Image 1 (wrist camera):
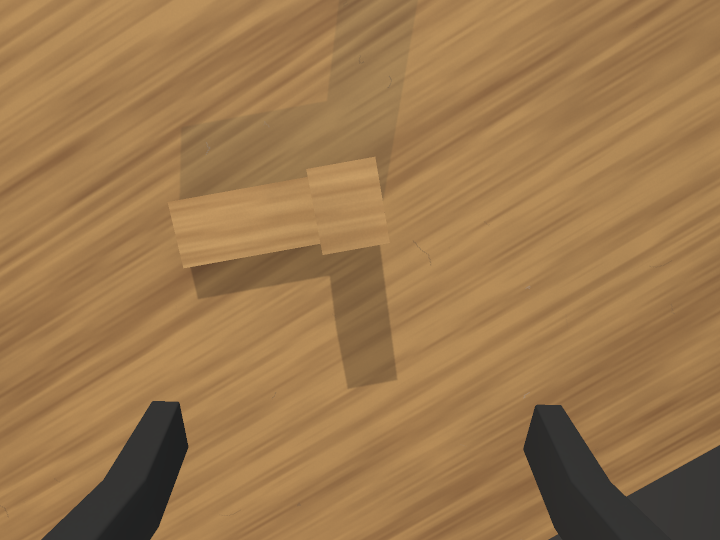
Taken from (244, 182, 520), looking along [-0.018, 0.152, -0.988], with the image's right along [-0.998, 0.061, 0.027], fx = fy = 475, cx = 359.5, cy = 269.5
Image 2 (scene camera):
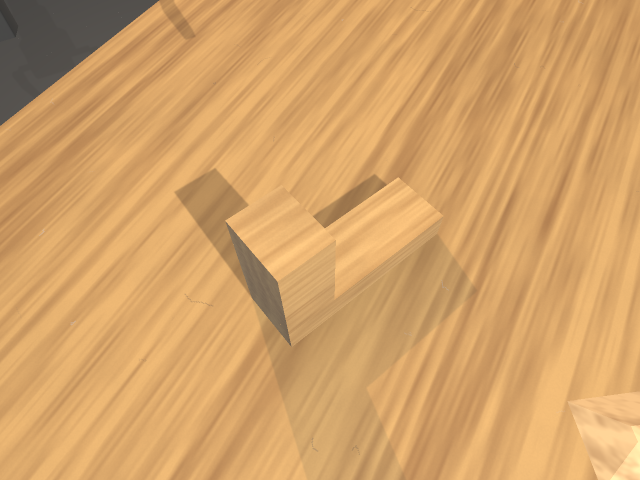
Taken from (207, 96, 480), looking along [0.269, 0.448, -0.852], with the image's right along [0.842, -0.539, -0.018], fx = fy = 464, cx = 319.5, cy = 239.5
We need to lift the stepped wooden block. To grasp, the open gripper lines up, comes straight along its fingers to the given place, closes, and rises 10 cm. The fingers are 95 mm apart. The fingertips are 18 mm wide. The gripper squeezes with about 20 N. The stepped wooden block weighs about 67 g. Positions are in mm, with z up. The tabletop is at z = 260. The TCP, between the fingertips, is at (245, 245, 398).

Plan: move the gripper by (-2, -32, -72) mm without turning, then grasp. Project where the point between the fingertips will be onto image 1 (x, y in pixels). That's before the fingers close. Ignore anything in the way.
(354, 271)

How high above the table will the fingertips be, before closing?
66 mm

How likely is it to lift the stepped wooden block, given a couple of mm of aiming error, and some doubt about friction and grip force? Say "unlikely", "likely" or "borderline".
unlikely
